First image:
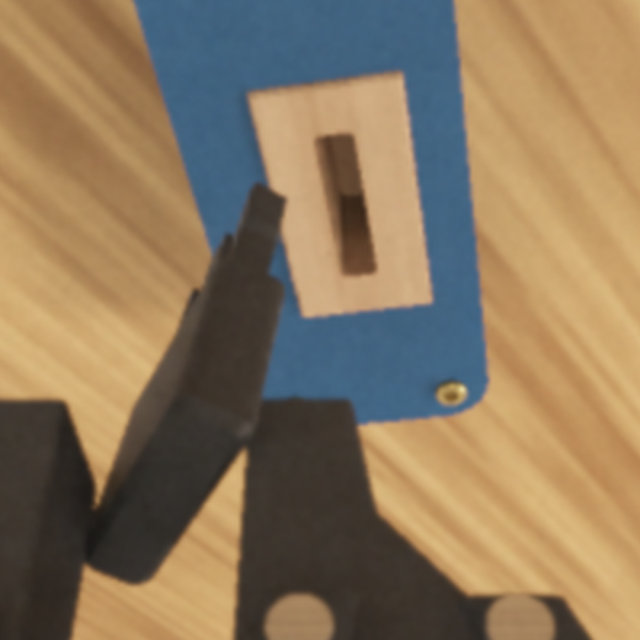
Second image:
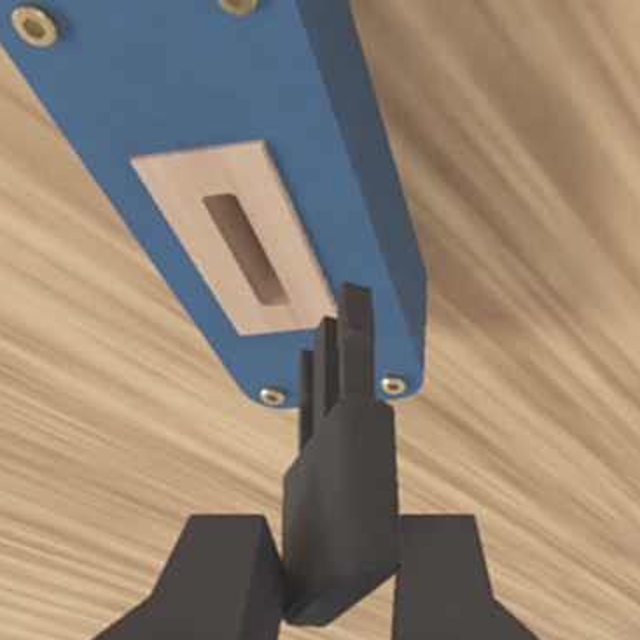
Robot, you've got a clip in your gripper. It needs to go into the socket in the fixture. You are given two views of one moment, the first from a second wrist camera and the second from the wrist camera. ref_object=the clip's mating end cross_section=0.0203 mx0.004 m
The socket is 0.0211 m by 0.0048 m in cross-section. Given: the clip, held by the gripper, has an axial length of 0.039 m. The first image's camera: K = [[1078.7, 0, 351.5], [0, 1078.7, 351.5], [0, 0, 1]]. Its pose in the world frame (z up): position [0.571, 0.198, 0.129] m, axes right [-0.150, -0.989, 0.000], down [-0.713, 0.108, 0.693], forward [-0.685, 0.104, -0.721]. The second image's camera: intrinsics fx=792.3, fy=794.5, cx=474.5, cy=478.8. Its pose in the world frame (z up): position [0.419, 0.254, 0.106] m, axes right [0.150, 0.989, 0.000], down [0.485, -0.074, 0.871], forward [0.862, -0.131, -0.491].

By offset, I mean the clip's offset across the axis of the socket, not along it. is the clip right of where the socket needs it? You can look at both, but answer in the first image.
no

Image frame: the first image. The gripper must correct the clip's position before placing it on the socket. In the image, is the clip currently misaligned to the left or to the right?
To the left

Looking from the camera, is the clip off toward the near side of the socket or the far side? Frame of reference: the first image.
Near side

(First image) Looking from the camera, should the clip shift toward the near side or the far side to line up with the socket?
Far side

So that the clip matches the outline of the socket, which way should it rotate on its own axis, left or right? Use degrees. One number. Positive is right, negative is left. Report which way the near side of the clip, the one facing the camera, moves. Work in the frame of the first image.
-37

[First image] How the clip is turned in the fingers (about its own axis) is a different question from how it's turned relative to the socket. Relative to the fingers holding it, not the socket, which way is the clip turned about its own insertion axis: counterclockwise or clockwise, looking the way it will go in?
Clockwise

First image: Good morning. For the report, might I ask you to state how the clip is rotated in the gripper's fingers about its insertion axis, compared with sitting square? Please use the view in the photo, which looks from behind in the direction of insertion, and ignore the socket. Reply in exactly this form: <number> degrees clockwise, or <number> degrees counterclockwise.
29 degrees clockwise

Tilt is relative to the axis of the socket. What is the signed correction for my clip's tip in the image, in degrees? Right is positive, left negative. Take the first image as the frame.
-5°

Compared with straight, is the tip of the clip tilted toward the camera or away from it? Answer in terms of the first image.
The tip is tilted 5° away from the camera.
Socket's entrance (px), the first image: (347, 209)
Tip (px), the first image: (236, 250)
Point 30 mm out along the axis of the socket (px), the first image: (346, 388)
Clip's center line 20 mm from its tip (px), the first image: (201, 364)
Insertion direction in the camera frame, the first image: [0.00, -0.69, 0.72]
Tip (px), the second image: (333, 324)
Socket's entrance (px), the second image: (249, 254)
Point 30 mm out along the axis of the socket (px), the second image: (214, 436)
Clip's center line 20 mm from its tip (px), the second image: (334, 456)
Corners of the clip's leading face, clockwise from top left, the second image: (342, 280), (372, 288), (324, 361), (297, 356)
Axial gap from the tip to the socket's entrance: 10.7 mm
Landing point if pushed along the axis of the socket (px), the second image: (339, 265)
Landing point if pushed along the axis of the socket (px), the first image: (243, 194)
